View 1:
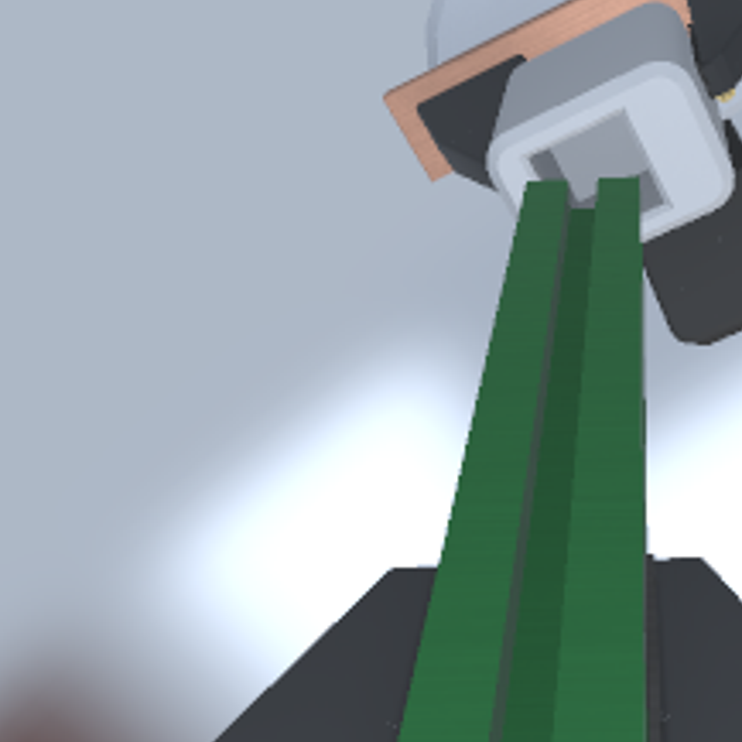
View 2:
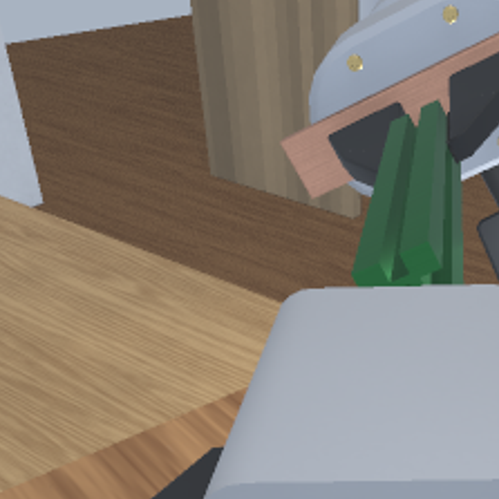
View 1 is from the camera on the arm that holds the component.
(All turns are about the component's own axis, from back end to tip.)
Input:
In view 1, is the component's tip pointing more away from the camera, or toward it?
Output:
Away

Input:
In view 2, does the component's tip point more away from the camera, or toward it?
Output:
Toward
